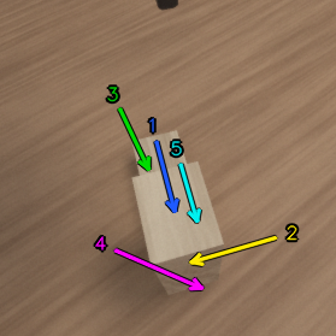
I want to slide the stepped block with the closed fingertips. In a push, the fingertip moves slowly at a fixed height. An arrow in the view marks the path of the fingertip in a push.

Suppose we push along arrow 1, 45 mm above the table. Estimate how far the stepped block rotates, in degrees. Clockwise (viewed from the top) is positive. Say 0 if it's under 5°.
0

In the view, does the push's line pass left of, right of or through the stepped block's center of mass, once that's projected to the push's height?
Through it

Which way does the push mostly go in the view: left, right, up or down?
down

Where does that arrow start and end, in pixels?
From (156, 142) to (174, 210)
